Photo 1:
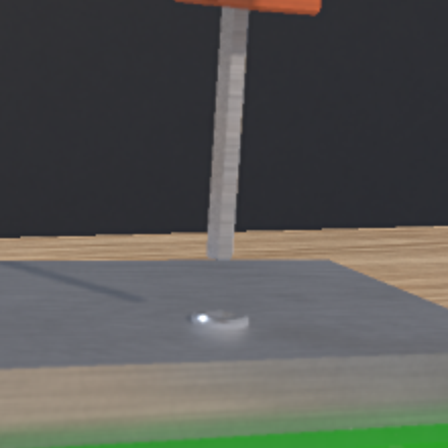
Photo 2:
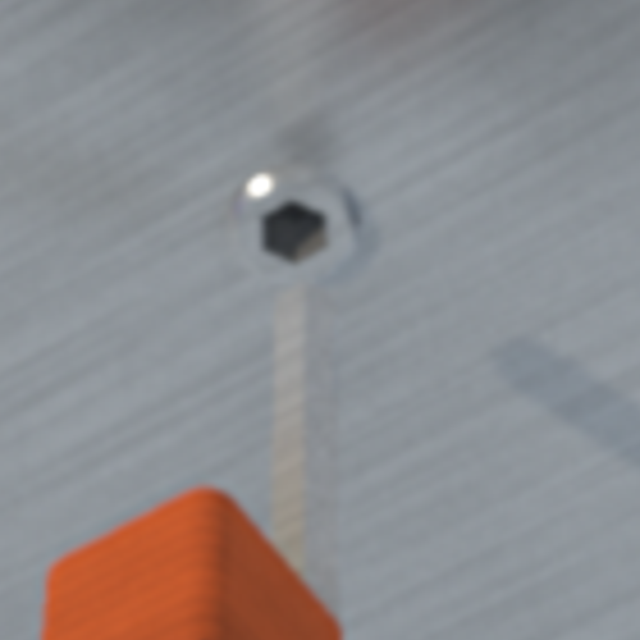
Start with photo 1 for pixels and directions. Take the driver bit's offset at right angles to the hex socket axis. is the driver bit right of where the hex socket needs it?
no
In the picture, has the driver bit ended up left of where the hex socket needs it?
Yes
